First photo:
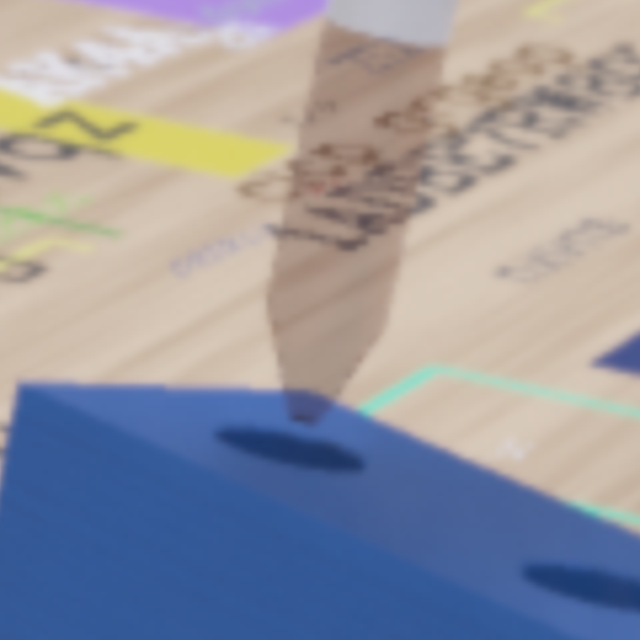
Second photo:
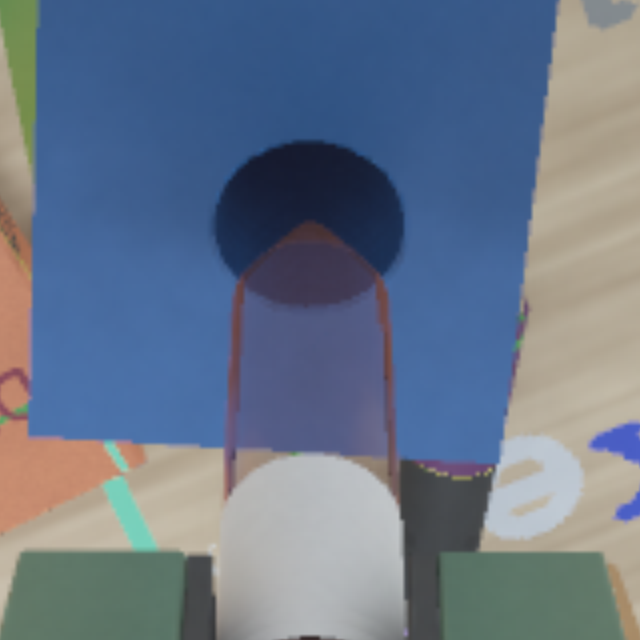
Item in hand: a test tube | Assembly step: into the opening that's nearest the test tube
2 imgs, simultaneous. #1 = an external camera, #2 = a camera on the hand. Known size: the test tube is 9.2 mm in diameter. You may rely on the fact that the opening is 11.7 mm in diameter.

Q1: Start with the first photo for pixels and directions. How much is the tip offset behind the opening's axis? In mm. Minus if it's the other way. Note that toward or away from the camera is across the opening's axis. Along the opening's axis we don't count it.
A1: -0.5

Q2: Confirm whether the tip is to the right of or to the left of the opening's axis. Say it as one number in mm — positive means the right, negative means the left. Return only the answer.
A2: 0.4

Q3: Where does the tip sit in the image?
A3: (303, 419)

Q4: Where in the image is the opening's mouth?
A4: (291, 447)

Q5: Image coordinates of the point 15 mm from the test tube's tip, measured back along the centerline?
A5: (345, 225)

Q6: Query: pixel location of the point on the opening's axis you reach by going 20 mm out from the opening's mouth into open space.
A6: (347, 188)

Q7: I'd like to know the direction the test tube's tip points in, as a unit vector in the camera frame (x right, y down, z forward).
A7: [-0.22, 0.94, 0.27]

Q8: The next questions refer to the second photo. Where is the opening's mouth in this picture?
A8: (309, 228)

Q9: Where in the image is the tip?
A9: (310, 238)

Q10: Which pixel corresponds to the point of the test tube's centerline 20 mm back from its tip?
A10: (310, 423)

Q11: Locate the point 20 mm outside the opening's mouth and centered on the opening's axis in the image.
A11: (308, 409)

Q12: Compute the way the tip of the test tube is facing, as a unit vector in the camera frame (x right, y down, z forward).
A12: [0.00, -0.53, 0.85]

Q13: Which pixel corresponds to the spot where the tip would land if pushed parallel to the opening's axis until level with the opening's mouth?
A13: (310, 219)

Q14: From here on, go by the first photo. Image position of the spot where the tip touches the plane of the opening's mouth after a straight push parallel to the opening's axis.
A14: (296, 450)
